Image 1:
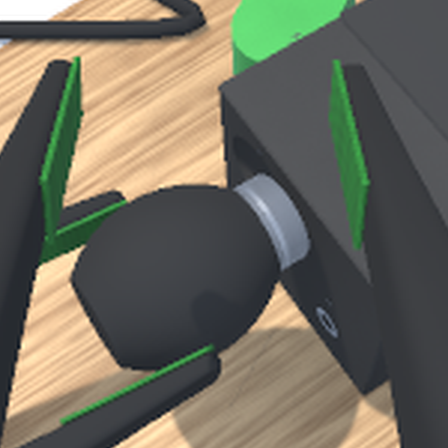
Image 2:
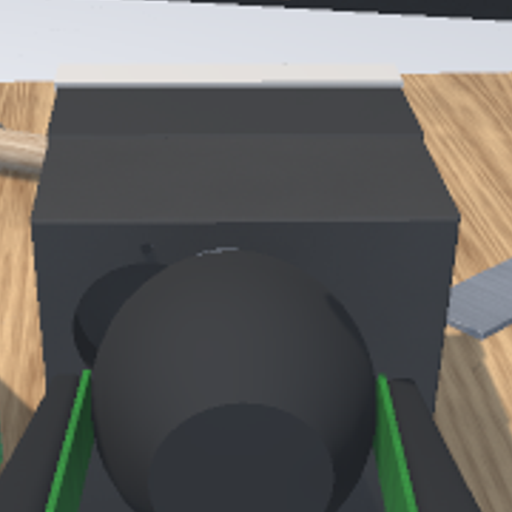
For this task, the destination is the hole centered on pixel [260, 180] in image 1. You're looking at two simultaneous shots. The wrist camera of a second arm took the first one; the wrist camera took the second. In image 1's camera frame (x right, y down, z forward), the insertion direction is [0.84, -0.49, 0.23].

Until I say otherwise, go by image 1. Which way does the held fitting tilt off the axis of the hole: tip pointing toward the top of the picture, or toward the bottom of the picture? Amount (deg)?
Down, 1°

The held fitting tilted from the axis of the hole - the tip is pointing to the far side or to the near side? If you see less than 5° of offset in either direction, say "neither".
neither

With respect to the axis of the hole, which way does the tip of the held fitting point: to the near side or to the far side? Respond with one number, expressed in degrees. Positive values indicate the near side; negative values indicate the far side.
-3

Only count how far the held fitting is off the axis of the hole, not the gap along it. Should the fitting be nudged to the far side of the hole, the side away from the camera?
Yes

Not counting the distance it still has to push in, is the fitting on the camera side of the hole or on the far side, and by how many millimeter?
On the camera side, 10.1 mm.

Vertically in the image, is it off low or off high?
Low

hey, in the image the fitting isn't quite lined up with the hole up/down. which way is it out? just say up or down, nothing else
down

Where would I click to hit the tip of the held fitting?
(283, 214)

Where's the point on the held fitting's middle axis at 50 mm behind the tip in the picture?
(110, 314)

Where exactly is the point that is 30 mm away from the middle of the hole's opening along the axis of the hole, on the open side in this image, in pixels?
(162, 239)

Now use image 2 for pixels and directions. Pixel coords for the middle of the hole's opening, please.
(148, 331)

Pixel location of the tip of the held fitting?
(224, 309)

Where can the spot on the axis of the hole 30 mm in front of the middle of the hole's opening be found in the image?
(146, 426)

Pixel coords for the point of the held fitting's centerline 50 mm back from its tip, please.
(239, 466)

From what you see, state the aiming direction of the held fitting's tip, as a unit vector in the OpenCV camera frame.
[-0.04, -0.54, 0.84]

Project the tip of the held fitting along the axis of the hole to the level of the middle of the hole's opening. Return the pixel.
(224, 303)

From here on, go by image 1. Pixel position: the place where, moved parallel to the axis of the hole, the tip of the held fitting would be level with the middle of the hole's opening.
(290, 210)
